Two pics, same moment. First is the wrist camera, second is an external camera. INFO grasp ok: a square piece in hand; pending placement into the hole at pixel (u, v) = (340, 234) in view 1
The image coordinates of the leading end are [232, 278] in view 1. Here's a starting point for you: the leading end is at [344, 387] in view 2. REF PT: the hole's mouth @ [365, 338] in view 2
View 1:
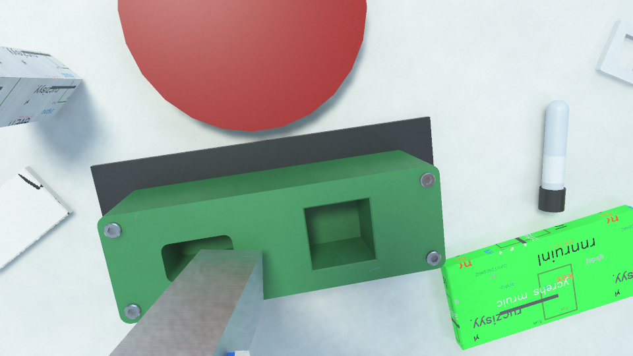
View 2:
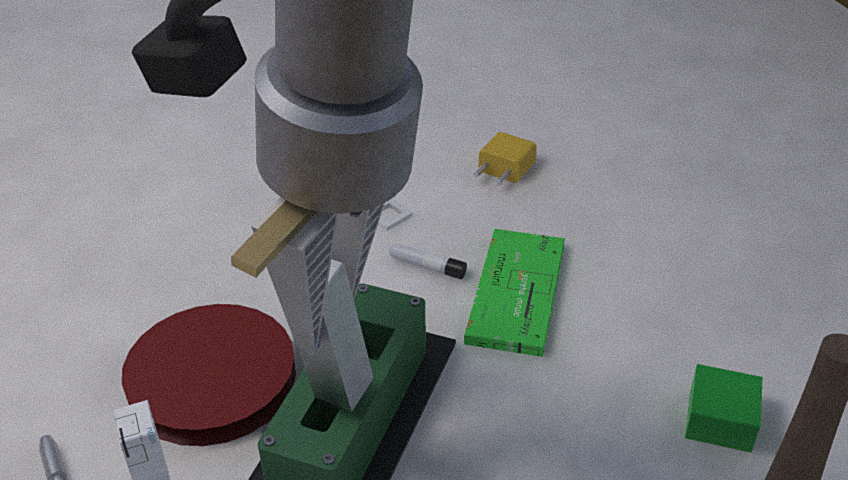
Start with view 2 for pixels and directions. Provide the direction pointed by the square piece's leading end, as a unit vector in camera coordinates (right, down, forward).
[0.11, 0.66, 0.74]
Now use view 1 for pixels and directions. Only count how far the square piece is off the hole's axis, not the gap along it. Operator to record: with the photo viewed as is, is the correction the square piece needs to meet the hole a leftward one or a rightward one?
Rightward
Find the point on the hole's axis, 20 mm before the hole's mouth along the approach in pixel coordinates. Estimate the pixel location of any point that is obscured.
[350, 253]
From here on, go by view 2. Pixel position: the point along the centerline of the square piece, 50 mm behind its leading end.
[327, 330]
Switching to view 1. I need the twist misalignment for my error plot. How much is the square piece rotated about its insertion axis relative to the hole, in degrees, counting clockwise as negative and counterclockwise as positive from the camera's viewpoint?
-8°
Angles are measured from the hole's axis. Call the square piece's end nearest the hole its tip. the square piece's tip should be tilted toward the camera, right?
yes
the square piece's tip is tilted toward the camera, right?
no
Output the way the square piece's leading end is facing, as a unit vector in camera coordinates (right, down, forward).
[0.04, -0.19, 0.98]
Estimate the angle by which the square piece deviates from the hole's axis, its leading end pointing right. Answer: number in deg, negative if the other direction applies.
9
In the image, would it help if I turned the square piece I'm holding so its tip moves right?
No
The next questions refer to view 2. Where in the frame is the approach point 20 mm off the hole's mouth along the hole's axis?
[363, 312]
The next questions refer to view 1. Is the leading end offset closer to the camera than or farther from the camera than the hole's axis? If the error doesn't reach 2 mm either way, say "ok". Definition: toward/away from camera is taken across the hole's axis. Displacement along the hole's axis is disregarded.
farther
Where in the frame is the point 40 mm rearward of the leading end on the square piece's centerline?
[201, 334]
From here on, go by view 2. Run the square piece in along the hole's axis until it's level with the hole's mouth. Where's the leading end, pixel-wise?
[345, 397]
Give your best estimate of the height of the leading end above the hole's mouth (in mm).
7.2 mm
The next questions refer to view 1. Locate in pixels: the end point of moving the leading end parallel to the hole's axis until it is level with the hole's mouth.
[234, 270]
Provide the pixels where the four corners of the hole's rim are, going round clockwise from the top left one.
[304, 208], [369, 198], [376, 259], [312, 270]
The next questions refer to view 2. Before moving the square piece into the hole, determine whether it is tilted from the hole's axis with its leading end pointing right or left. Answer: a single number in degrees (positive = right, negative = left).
6
